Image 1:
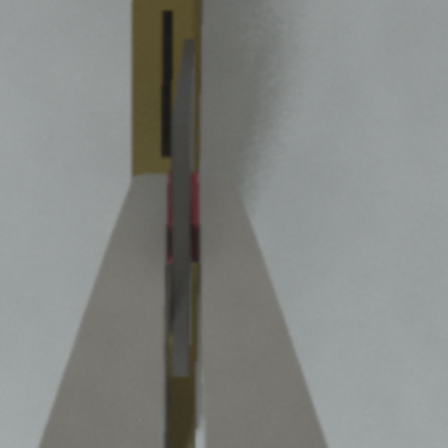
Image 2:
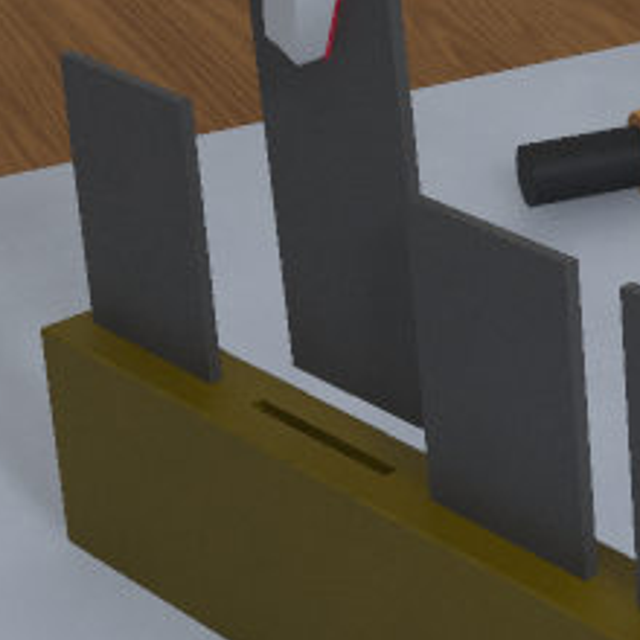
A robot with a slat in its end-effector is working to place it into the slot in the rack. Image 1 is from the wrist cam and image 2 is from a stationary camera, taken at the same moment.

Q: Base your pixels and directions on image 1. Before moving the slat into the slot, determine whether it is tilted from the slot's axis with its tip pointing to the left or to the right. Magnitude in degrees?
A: right, 1°
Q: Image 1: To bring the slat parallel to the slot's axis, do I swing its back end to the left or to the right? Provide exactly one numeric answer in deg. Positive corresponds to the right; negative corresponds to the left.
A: 1
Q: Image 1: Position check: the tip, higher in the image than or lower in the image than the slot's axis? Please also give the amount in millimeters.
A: lower, 6.4 mm
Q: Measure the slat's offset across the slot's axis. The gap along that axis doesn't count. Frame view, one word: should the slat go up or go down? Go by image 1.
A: up
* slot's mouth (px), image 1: [166, 85]
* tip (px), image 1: [189, 114]
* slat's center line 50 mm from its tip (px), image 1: [186, 169]
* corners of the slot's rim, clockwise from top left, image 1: [161, 10], [173, 10], [171, 157], [160, 157]
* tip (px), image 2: [367, 397]
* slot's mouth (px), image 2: [321, 436]
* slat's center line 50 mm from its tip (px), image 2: [338, 142]
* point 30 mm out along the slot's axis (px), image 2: [307, 285]
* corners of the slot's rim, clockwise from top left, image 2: [248, 404], [262, 398], [398, 469], [384, 476]
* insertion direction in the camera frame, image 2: [0.04, 0.94, 0.34]
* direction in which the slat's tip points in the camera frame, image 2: [0.06, 0.93, 0.36]
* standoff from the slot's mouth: 7.6 mm
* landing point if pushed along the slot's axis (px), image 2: [370, 435]
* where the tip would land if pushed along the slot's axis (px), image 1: [189, 107]
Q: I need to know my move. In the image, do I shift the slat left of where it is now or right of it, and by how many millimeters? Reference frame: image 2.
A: Left of it, 8.8 mm
